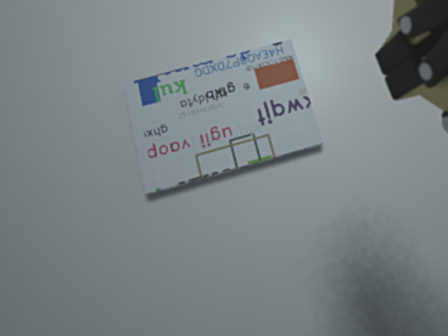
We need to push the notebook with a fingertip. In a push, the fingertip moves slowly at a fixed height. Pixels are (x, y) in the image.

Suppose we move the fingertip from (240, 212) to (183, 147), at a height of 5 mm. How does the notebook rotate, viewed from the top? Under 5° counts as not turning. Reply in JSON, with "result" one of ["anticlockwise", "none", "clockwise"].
{"result": "clockwise"}
